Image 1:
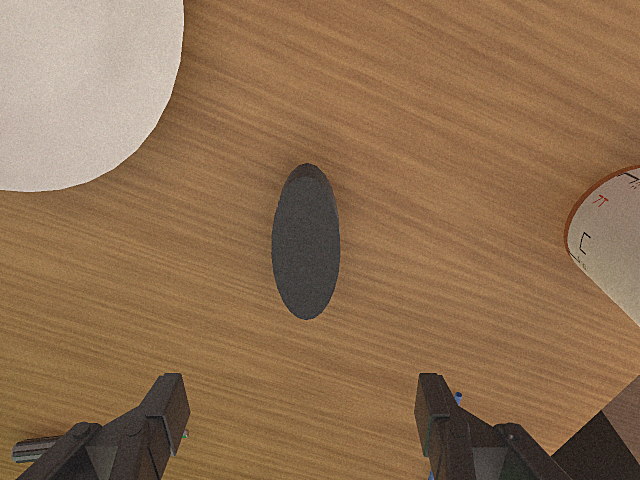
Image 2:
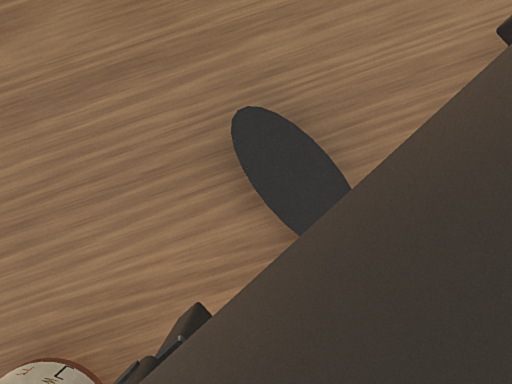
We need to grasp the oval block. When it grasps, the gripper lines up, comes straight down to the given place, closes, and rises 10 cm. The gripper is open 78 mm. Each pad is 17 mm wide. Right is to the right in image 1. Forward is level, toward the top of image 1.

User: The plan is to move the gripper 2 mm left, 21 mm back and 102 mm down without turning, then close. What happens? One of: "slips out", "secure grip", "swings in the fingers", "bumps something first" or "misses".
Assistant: misses

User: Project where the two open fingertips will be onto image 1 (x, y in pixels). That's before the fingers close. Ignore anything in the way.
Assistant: (241, 278) and (375, 278)
